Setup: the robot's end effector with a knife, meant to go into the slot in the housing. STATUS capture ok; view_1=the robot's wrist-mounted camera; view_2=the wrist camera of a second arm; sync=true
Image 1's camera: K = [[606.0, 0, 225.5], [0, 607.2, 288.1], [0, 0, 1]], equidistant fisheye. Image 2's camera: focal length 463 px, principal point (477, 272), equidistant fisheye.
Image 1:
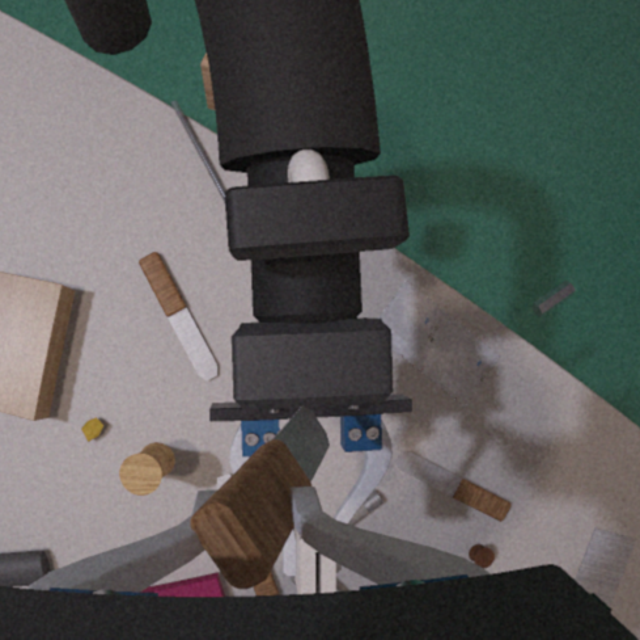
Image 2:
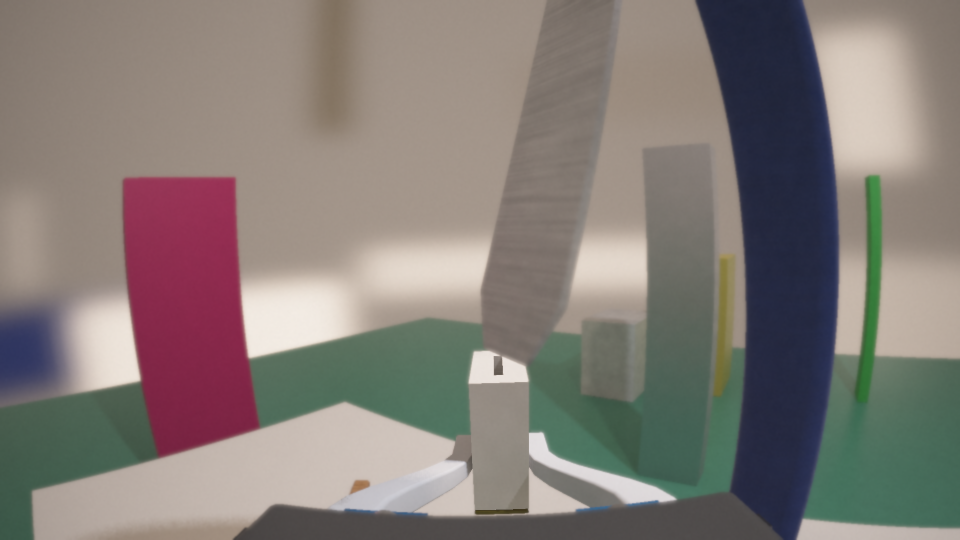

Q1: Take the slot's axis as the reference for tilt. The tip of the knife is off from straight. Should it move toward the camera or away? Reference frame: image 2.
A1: away

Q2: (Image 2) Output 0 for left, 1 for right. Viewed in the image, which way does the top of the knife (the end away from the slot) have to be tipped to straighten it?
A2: 0

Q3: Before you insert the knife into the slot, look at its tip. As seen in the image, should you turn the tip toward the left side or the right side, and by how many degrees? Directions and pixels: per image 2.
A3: The right side, 15 degrees

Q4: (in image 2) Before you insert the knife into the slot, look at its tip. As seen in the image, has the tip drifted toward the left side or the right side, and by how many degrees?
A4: The left side, 15 degrees

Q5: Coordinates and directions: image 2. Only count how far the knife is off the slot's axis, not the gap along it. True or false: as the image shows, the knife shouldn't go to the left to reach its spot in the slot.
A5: False

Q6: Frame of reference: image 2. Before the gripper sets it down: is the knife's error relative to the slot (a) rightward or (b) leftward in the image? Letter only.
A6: a

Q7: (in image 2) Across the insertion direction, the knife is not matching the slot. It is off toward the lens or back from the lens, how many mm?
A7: Toward the lens, 68.0 mm.

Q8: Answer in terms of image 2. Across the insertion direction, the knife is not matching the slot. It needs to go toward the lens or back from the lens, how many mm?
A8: Back from the lens, 68.0 mm.

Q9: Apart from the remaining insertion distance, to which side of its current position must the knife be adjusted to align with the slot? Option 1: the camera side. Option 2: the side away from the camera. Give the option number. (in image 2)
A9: 2
